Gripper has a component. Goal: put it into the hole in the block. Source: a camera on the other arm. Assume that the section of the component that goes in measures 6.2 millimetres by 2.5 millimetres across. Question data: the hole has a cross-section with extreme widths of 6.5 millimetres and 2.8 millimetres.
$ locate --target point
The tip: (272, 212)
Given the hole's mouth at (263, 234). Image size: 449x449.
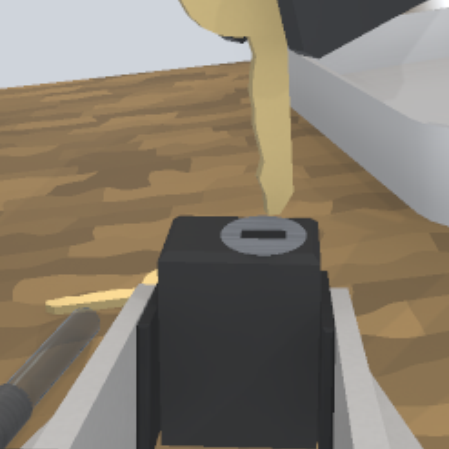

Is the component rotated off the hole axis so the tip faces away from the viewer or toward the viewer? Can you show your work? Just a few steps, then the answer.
If it were straight, the component would be seen about 66° from end-on
It's seen about 70° from end-on
Its tail end leans 70 - 66 = 4° away from the viewer, so its tip points toward the viewer
Final answer: toward
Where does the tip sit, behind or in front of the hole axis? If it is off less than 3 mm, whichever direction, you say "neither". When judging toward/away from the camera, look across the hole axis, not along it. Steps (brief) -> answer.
Tip at (272, 212), hole at (263, 234)
Gap along the axis ≈ 0.5 mm
Pushed straight in, it lands at (272, 215)
Its miss has a component of 19.1 px away from the viewer
Scale that way ≈ 3.03 px/mm
Offset = 19.1 / 3.03 = 6.3 mm
Final answer: behind
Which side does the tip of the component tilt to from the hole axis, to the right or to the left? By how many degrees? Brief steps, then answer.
Tip at (272, 212)
30 mm back along its center line: (263, 12)
If it were straight, that would be at (274, 14)
The difference has a component of 11.1 px to the left
At about 6.96 px/mm, that's 11.1 / 6.96 = 1.6 mm
Its tail end leans asin(1.6 / 30) = 3° that way, so its tip points to the right
Final answer: 3° right
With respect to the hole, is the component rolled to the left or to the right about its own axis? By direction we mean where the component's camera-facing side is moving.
right
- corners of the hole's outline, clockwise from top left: (241, 229), (286, 230), (286, 239), (240, 238)
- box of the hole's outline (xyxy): [240, 229, 286, 239]
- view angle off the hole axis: 64°
